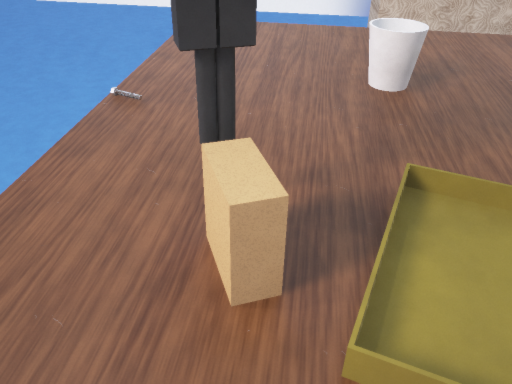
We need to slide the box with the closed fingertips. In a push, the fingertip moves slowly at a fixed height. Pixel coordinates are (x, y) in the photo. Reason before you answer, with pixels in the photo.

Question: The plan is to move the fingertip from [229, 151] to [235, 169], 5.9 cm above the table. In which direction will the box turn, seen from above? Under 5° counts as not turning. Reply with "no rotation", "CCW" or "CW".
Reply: Center of mass: [241, 218]
Looking along the push, its line passes 0.1 cm left of the center of mass.
That leaves almost no lever to turn it.
Answer: no rotation
